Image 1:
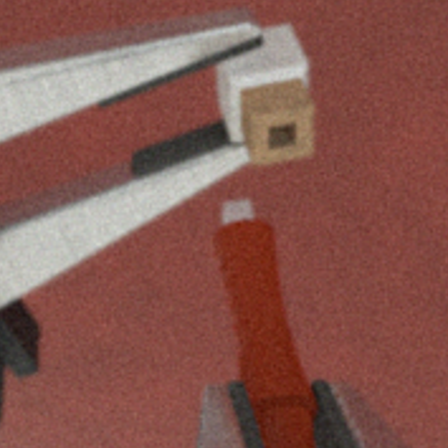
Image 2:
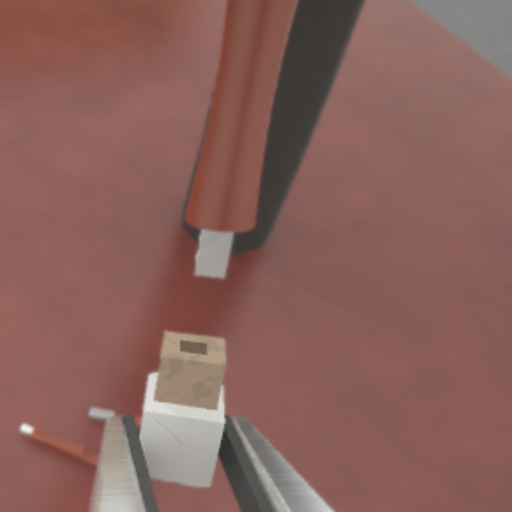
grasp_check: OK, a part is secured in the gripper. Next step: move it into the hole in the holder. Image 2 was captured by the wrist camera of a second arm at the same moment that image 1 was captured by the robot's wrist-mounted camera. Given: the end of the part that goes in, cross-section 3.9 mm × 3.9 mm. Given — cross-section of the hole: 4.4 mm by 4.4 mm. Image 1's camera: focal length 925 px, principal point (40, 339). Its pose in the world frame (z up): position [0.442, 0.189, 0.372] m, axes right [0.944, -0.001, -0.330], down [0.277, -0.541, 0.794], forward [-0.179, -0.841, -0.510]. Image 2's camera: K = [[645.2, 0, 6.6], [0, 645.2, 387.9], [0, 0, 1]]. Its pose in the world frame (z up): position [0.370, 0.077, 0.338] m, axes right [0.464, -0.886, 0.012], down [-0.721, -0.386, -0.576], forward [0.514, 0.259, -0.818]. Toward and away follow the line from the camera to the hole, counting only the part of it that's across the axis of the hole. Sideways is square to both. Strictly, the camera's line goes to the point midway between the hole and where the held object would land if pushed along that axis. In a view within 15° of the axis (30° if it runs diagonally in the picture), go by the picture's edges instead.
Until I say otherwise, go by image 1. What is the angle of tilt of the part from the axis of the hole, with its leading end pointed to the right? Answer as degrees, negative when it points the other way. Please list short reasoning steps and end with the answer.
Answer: Leading end at (236, 210)
30 mm back along its center line: (267, 357)
If it were straight, that would be at (282, 355)
The difference has a component of 14.6 px to the left
At about 7.88 px/mm, that's 14.6 / 7.88 = 1.9 mm
Its tail end leans asin(1.9 / 30) = 4° that way, so its leading end points to the right
Answer: 4
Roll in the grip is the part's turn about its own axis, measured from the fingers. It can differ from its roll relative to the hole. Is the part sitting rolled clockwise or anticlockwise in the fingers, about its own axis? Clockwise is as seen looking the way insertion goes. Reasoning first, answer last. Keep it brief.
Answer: Across its leading end, its midline runs from (223, 212) to (249, 208)
Square in the fingers, that would run from (223, 210) to (249, 210)
So it's rolled about 10° anticlockwise
Answer: anticlockwise
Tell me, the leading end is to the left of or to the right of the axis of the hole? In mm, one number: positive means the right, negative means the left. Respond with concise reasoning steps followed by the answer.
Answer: Leading end at (236, 210), hole at (282, 136)
Gap along the axis ≈ 16.7 mm
Pushed straight in, it lands at (216, 146)
Its miss has a component of 65.6 px to the left
Scale that way ≈ 6.33 px/mm
Offset = 65.6 / 6.33 = 10.4 mm
Answer: -10.4
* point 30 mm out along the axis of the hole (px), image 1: (331, 258)
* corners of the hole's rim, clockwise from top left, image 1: (268, 127), (295, 122), (295, 144), (268, 150)
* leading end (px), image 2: (209, 271)
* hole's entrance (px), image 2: (193, 347)
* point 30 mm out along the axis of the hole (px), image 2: (229, 155)
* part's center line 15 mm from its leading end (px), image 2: (231, 158)
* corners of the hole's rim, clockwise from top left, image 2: (180, 340), (207, 343), (207, 355), (179, 351)
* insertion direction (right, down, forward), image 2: [-0.02, 0.86, 0.50]
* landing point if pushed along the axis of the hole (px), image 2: (189, 377)
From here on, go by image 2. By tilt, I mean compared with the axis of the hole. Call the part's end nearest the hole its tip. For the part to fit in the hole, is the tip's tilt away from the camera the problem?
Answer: Yes
